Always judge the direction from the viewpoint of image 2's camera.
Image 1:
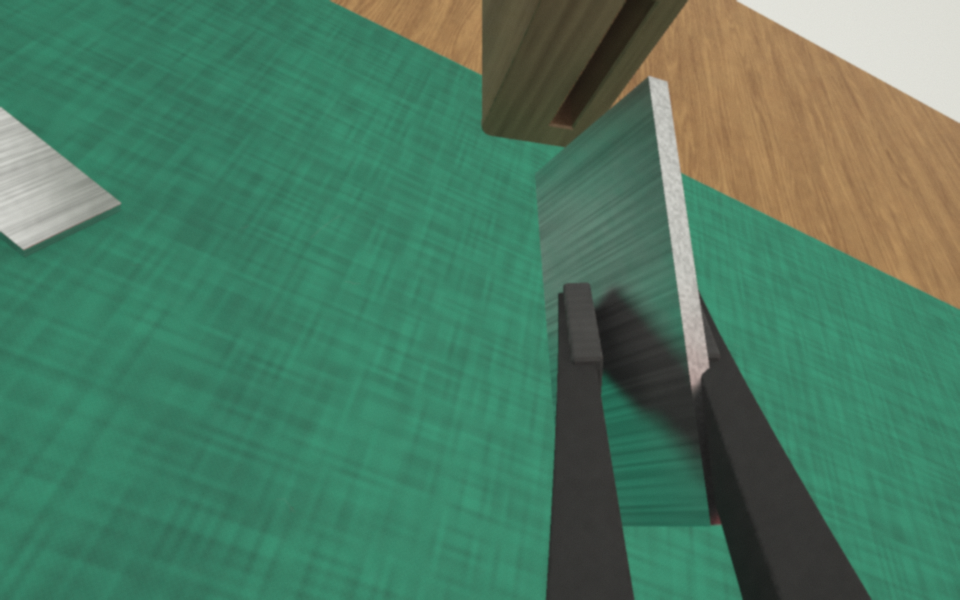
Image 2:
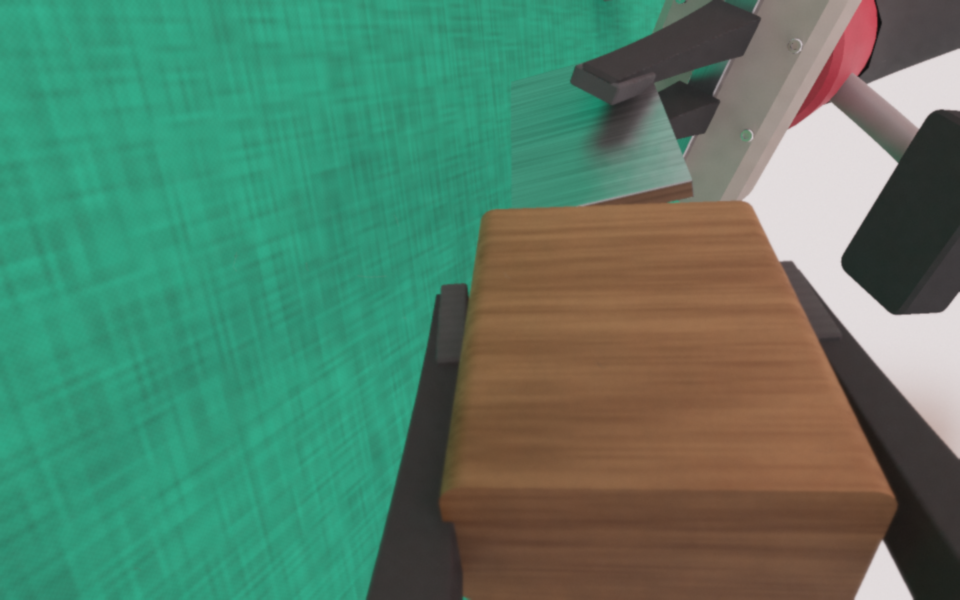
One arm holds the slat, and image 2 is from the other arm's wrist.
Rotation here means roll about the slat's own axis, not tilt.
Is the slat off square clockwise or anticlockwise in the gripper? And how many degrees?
31° anticlockwise
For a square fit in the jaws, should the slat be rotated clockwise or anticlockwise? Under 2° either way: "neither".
clockwise
